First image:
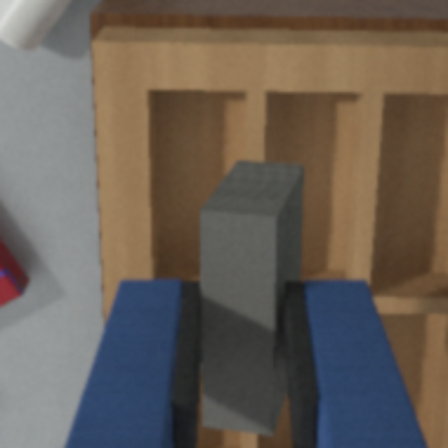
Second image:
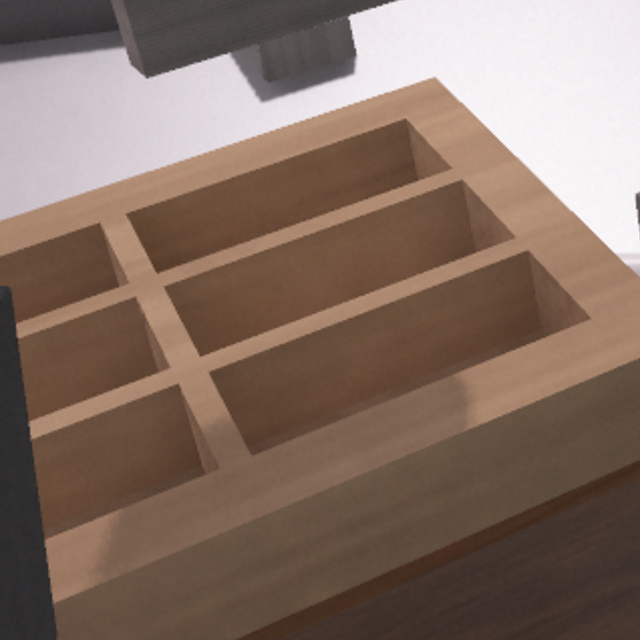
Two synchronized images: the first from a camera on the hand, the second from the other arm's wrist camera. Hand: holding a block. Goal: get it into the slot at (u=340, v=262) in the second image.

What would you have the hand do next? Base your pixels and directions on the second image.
Swing the block's rear end 2.4 deg right and 12.2 deg to the near side, pivoting on its leading end. Move the block 7.4 mm to the near side. Then slide it straight in.

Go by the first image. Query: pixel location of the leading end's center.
(269, 262)

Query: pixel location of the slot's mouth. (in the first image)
(310, 198)

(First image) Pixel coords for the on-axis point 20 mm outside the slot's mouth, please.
(318, 245)

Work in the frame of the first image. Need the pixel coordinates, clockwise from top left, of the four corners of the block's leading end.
(237, 159), (304, 164), (298, 359), (237, 351)

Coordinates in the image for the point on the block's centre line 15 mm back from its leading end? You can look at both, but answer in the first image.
(246, 309)

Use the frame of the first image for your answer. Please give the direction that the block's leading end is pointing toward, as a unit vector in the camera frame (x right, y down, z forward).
[0.23, -0.36, 0.91]

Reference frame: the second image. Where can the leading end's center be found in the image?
(273, 29)

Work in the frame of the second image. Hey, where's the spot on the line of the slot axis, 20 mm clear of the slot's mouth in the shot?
(305, 110)

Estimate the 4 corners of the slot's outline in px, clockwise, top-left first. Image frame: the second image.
(163, 286), (462, 179), (516, 237), (200, 357)

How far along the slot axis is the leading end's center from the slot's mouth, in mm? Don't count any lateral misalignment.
27.0 mm

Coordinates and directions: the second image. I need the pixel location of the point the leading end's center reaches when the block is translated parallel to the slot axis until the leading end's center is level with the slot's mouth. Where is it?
(320, 232)

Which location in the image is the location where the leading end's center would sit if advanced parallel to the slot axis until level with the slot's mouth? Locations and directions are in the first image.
(266, 196)

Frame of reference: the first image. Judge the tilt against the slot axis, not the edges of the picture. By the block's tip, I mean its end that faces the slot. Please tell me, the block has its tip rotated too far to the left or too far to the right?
Too far to the right.

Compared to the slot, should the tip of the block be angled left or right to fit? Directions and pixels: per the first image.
Left.
